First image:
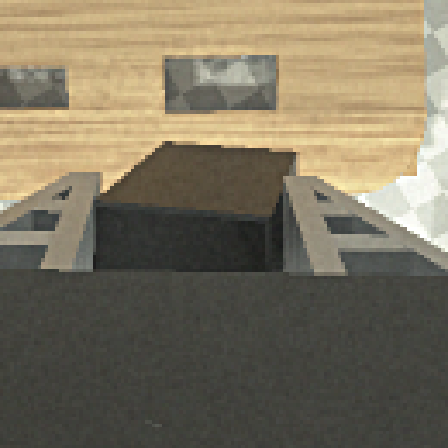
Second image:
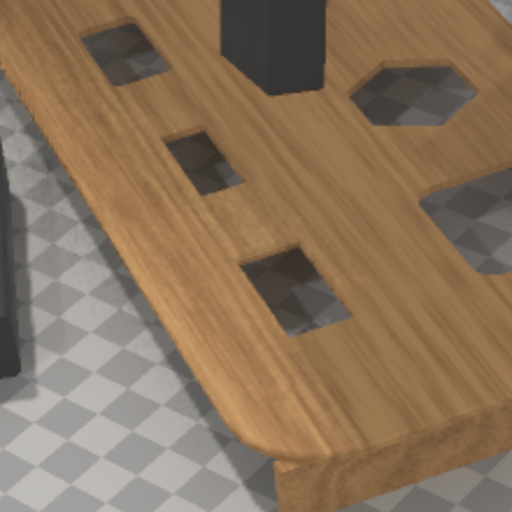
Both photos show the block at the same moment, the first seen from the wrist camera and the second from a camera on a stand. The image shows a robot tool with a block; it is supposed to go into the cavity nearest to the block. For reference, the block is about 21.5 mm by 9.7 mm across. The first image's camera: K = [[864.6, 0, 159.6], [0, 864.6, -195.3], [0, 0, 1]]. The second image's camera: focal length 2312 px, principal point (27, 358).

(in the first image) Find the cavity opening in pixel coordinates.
(220, 85)
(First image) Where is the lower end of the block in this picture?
(230, 177)
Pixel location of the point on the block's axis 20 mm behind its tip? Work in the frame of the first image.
(206, 211)
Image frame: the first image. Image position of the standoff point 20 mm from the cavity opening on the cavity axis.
(224, 119)
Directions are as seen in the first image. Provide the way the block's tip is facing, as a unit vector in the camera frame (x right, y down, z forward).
[0.24, 0.18, 0.96]
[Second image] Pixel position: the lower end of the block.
(271, 73)
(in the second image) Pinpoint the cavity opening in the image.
(294, 285)
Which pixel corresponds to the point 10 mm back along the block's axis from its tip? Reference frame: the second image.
(271, 13)
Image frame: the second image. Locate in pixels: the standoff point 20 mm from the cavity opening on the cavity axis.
(285, 193)
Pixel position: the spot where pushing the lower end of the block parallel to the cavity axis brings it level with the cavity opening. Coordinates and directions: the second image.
(292, 286)
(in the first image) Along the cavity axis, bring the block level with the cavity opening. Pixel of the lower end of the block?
(220, 87)
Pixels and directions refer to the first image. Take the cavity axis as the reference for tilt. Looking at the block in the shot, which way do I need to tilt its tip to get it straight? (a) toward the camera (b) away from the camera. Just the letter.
a
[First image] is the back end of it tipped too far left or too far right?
left
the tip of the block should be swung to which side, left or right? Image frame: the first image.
left
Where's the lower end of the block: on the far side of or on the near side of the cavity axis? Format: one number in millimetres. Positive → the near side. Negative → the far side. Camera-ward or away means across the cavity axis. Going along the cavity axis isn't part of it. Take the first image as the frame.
-0.4
